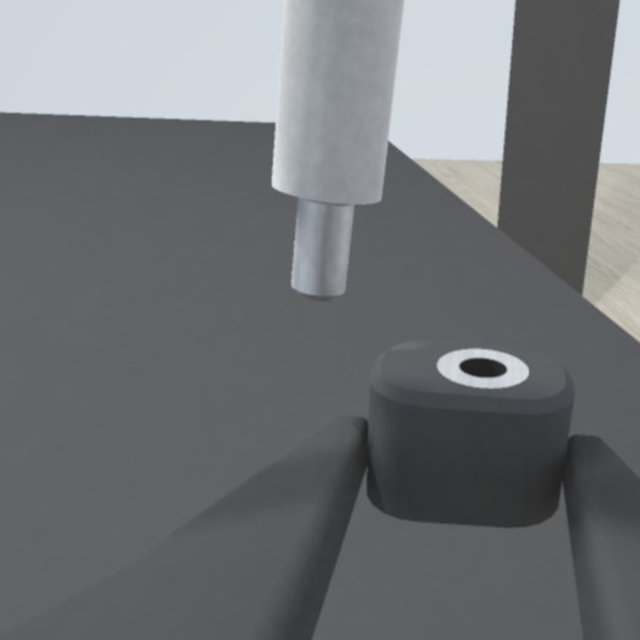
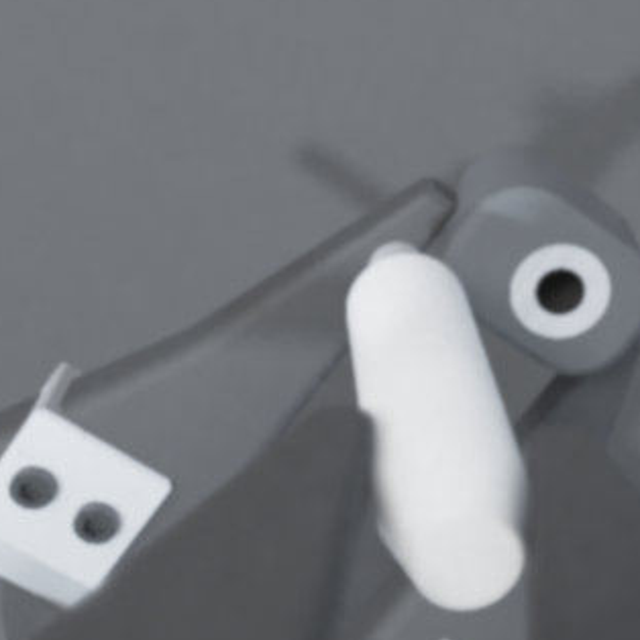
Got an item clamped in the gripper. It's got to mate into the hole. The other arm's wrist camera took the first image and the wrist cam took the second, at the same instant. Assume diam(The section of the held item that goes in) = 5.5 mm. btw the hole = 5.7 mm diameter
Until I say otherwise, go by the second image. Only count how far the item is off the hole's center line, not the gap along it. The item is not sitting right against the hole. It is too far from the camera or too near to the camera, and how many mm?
Too near to the camera, by 9 mm.
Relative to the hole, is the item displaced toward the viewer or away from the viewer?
Toward the viewer
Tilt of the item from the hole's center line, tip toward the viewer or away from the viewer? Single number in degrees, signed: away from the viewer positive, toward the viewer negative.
-1
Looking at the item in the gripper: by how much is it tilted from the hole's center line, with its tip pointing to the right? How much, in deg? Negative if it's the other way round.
-5
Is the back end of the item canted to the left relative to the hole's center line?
no
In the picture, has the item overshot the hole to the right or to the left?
It has overshot to the left.
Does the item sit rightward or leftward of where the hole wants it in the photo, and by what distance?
Leftward, 16 mm
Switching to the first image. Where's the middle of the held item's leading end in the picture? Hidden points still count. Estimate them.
[317, 294]
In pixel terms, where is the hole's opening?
[483, 368]
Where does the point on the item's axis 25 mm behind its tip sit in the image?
[341, 44]
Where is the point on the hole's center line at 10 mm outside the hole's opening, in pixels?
[490, 286]
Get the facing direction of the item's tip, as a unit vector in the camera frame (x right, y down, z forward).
[-0.17, 0.92, 0.34]
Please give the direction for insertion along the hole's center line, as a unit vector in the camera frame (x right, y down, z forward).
[-0.10, 0.92, 0.39]
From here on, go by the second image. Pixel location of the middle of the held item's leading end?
[396, 265]
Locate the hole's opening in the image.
[560, 291]
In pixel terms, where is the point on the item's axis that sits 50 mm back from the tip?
[462, 542]
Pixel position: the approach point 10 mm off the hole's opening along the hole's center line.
[571, 328]
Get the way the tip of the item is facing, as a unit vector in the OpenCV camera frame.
[-0.18, -0.39, 0.90]
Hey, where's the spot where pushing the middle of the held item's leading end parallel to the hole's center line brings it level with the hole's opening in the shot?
[396, 234]
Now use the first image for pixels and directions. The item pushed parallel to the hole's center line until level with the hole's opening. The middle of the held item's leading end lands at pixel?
[317, 373]
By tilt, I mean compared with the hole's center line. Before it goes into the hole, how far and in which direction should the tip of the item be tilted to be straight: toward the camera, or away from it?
2° away from the camera
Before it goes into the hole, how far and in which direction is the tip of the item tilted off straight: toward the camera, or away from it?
2° toward the camera
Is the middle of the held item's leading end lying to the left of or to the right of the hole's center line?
left
